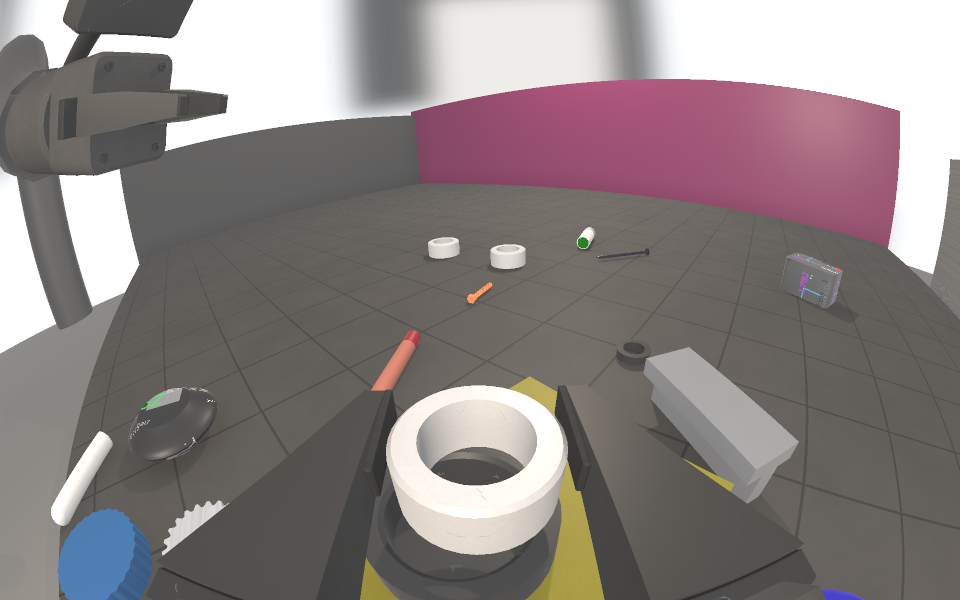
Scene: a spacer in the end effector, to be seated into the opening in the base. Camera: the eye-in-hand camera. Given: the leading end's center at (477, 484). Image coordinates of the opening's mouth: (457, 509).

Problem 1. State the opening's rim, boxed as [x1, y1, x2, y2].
[382, 455, 533, 576]
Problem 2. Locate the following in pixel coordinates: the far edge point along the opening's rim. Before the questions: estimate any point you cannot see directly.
(450, 456)
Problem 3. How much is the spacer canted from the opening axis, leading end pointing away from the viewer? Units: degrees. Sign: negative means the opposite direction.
1
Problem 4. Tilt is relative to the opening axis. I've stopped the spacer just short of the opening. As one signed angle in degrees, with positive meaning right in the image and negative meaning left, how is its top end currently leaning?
3°
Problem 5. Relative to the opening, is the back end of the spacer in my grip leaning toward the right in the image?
Yes
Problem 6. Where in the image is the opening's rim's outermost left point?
(382, 516)
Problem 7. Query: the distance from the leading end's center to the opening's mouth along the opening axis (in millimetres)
9.7 mm
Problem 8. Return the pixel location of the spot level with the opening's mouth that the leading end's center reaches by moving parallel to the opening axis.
(480, 508)
